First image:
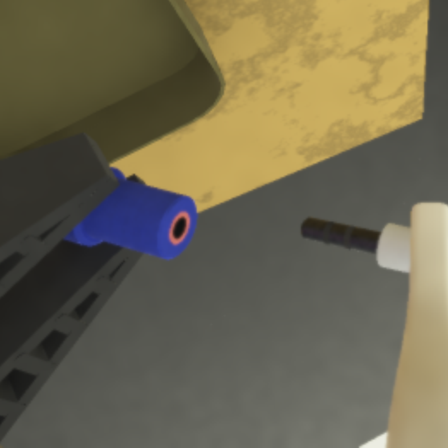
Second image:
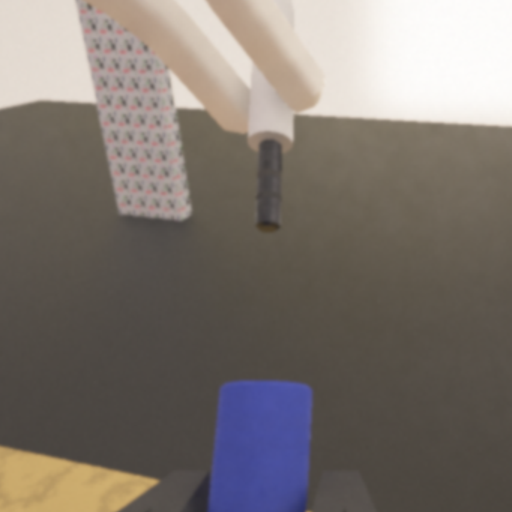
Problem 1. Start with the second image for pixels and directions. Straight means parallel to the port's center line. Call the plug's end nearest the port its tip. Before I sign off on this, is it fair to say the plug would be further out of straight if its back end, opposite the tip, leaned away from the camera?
Yes

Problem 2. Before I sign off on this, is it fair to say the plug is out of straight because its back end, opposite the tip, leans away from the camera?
Yes

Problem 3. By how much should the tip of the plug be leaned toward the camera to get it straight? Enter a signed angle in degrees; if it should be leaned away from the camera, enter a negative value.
-2.2°

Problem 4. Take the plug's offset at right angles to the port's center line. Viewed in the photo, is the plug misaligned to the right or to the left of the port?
Left

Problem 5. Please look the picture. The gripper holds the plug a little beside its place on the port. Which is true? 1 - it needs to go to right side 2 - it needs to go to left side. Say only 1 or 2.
1

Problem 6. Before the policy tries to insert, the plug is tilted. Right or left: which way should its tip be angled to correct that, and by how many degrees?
Left, 2.5 degrees

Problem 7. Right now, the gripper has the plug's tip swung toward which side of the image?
Right

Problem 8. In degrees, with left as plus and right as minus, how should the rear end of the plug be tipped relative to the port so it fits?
-2.5°

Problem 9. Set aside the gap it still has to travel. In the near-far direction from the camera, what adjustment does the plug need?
Move it nearer the camera.

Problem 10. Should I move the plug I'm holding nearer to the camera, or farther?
I should move it nearer.

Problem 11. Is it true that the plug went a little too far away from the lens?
Yes
